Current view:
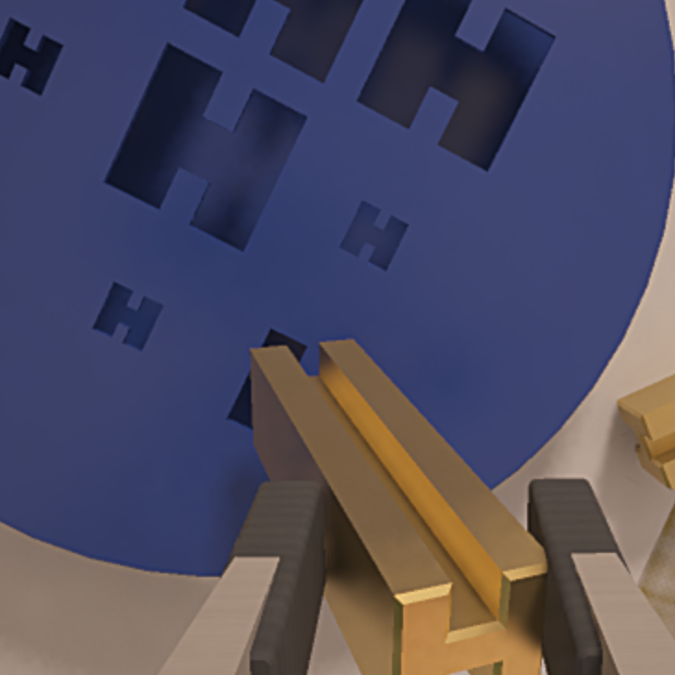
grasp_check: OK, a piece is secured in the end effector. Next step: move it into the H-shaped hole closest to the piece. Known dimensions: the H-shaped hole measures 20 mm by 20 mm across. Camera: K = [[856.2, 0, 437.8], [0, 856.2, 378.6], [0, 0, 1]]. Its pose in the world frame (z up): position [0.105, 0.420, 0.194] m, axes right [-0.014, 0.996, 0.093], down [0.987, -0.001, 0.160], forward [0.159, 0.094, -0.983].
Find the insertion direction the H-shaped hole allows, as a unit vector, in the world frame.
[0.00, 0.00, -1.00]
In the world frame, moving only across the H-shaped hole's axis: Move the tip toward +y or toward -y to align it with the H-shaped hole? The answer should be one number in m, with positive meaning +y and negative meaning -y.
-0.002
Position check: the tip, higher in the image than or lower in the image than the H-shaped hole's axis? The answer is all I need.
higher
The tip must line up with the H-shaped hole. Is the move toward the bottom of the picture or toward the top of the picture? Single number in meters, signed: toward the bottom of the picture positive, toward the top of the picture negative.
0.003
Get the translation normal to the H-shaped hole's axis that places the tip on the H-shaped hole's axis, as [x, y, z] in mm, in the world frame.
[3.4, -2.2, 0.0]
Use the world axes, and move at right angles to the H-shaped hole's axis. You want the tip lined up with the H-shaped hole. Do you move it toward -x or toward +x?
+x
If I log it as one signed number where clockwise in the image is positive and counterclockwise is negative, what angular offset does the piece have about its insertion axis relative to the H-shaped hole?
-27.7°
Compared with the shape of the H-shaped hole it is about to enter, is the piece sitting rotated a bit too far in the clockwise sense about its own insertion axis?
No
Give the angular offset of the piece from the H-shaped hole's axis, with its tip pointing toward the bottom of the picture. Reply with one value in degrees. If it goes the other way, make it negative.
-13.6
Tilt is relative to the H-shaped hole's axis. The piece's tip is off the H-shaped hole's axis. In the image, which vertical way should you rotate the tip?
Down
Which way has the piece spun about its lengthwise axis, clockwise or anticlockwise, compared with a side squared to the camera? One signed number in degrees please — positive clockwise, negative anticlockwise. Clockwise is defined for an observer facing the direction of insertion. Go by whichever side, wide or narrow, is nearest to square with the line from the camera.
29.2
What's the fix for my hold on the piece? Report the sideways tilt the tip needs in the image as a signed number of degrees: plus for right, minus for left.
17.7°
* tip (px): [302, 390]
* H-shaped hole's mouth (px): [295, 396]
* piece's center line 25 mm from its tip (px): [343, 452]
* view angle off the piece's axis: 27.5 deg
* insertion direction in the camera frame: [-0.09, -0.16, 0.98]
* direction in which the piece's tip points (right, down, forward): [-0.39, -0.38, 0.84]
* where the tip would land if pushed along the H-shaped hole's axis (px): [306, 379]
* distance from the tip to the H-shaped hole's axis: 0.004 m
